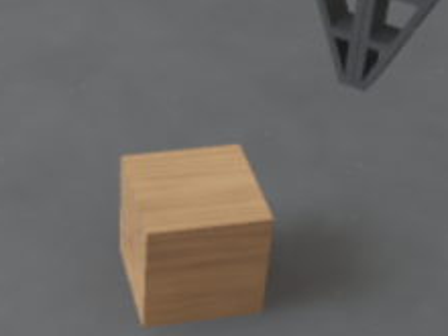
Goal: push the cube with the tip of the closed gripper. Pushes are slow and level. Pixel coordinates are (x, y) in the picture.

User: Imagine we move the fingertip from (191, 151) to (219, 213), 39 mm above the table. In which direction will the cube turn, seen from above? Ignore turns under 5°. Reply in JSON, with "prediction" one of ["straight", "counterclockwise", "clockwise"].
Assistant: {"prediction": "clockwise"}
